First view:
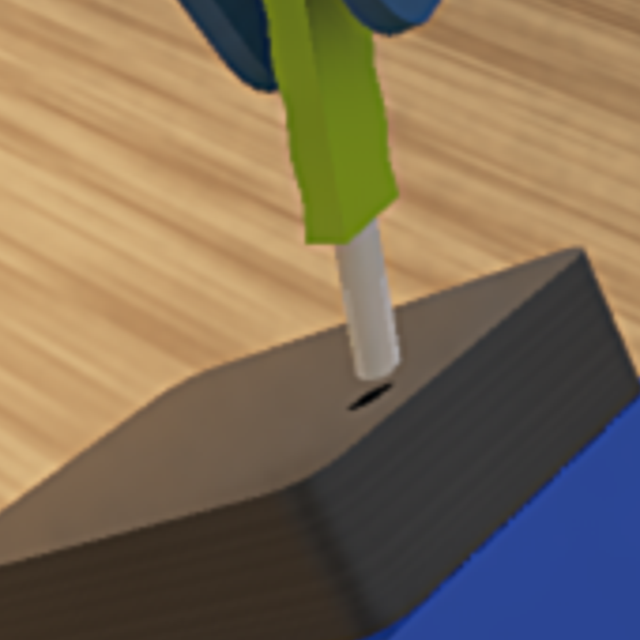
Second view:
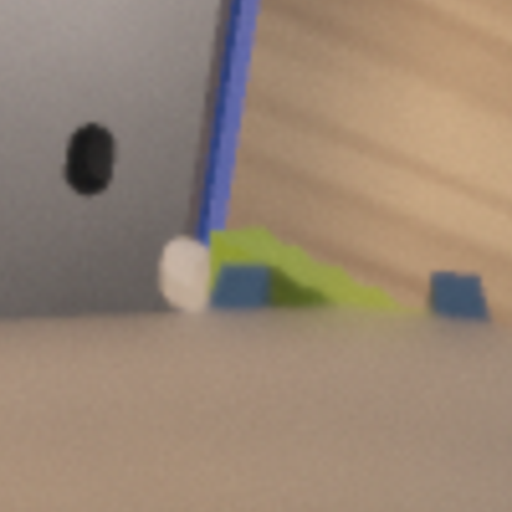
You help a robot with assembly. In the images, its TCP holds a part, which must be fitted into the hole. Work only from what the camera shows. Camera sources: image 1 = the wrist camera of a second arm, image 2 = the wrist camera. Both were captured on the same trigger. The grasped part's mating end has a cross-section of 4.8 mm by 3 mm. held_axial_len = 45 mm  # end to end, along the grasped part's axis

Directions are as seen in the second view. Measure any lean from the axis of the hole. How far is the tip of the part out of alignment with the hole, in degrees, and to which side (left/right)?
20 degrees, left
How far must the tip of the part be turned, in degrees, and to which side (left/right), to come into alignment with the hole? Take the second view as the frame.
20 degrees, right
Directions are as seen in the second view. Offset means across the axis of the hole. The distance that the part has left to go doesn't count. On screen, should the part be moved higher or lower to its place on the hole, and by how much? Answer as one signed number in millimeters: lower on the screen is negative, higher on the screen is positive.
+7.5 mm
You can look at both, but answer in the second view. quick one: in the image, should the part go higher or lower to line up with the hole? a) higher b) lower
a
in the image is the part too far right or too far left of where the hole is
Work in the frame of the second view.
too far right
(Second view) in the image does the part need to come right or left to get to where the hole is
left
